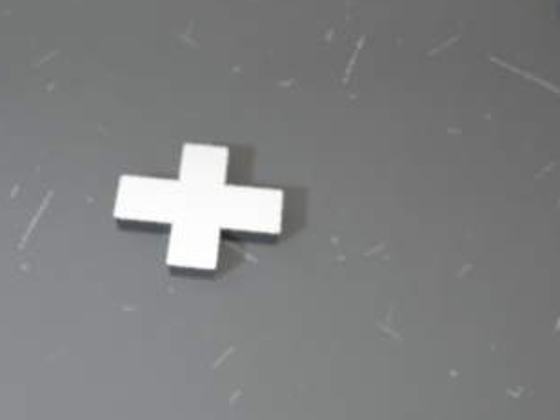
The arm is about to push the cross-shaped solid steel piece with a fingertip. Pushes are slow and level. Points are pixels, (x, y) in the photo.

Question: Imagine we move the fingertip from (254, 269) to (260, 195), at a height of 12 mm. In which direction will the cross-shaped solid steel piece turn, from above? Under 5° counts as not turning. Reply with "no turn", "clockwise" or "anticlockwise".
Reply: anticlockwise
